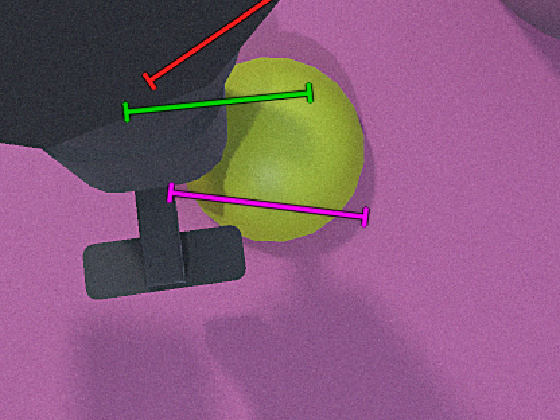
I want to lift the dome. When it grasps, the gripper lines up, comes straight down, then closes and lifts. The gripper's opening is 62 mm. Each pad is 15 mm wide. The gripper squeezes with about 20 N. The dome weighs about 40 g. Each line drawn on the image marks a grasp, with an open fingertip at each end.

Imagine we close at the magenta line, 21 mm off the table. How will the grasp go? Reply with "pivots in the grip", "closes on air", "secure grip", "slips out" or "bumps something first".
slips out
